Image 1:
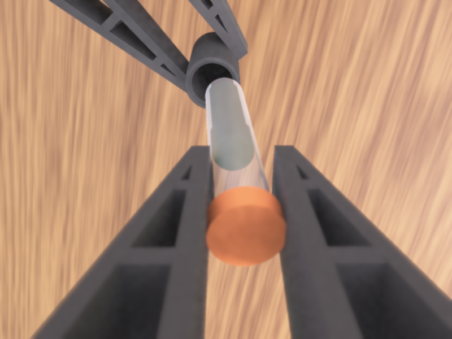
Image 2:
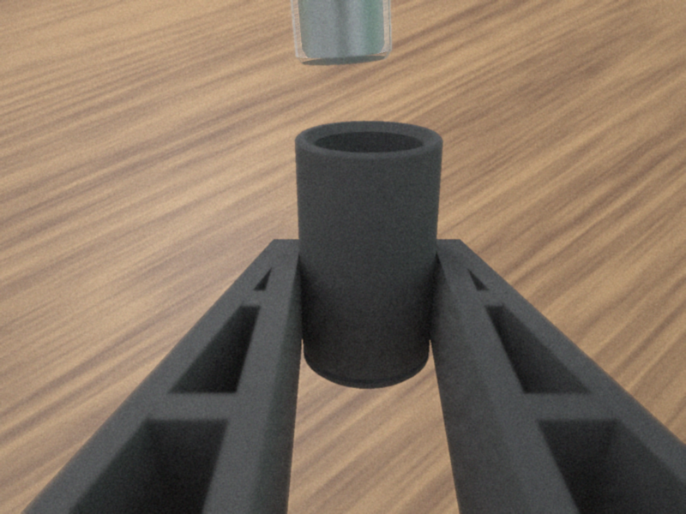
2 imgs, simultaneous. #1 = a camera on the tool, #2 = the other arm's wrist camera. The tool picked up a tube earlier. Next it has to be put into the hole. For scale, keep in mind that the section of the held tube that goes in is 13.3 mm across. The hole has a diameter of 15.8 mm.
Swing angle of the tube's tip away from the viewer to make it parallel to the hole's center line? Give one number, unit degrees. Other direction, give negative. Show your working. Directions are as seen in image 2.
If it were straight, the tube would be seen about 83° from end-on
It's seen about 85° from end-on
Its back end leans 85 - 83 = 2° away from the viewer, so its tip points toward the viewer
Answer: 2
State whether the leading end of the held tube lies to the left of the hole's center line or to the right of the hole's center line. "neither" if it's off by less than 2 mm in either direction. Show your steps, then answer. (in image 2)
Tip at (344, 60), hole at (368, 135)
Gap along the axis ≈ 9.9 mm
Pushed straight in, it lands at (344, 131)
Its miss has a component of 24.1 px to the left
Scale that way ≈ 7.0 px/mm
Offset = 24.1 / 7.0 = 3.4 mm
Answer: left
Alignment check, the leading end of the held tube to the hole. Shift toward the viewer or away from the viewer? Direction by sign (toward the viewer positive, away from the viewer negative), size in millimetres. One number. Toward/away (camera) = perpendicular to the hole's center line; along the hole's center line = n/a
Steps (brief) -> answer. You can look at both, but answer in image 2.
Image 2: tip at (344, 60), hole at (368, 135)
Image 1: tip at (224, 94), hole at (212, 84)
Let g be the gap along the axis, d the offset away from image 2's camera, and s the offset to the right in image 2
s ≈ -3.4 mm
In image 2 it looks 10.2 mm out along the axis: 0.97 g + 0.23 d = 10.2
In image 1 it looks 4.4 mm across the axis (right is positive): 0.71 d - 0.71 s = 4.4
Solving: g = 9.9 mm, d = 2.8 mm
Answer: 2.8
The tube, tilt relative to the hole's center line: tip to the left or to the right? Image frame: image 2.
right
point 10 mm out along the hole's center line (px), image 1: (211, 95)
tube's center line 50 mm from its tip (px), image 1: (236, 170)
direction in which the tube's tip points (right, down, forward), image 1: [-0.07, -0.54, 0.84]
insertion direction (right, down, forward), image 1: [0.00, -0.55, 0.83]
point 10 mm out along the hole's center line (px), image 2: (369, 61)
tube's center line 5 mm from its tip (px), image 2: (341, 21)
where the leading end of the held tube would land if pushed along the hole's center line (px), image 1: (224, 84)
